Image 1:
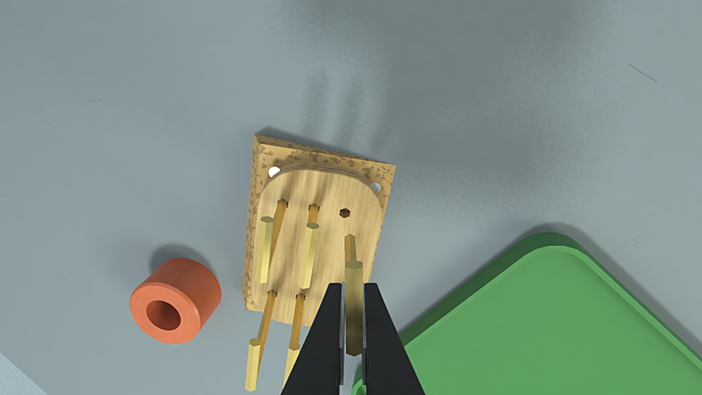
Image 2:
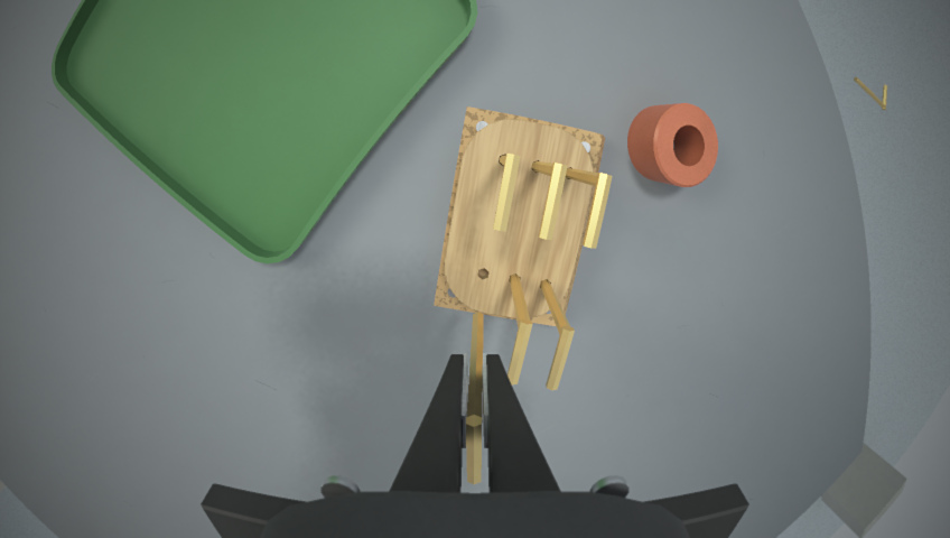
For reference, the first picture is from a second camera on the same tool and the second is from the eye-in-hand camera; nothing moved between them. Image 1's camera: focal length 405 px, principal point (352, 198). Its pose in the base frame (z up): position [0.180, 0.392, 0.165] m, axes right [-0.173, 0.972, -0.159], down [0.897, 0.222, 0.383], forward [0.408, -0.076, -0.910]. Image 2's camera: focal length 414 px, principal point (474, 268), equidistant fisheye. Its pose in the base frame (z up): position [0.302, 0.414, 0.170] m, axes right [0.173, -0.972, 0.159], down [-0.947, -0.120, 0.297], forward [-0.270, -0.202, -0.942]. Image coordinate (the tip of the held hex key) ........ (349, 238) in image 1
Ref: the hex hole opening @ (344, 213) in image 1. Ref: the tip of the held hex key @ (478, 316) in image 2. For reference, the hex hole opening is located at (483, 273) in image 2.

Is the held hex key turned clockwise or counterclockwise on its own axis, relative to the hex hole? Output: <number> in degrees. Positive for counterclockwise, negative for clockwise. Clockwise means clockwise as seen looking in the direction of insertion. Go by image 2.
+9.9
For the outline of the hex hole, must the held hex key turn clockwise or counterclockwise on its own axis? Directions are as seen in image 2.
Clockwise
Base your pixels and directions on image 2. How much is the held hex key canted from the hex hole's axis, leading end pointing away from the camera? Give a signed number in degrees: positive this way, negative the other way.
-6.0
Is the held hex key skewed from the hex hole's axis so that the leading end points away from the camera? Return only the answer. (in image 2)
No
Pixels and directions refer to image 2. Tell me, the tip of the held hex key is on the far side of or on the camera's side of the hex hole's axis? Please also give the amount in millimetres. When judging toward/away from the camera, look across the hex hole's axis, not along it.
6.0 mm to the far side
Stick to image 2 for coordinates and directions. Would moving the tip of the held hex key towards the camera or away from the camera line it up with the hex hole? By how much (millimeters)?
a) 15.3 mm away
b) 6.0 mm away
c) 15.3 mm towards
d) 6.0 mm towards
d
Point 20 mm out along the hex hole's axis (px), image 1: (345, 237)
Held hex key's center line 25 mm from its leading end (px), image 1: (351, 275)
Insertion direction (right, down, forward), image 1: [-0.03, -0.42, 0.91]
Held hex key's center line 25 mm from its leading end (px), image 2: (476, 357)
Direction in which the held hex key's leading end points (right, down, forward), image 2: [0.02, -0.37, 0.93]
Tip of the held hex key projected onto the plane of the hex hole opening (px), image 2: (479, 287)
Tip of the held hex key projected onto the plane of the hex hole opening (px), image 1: (348, 200)
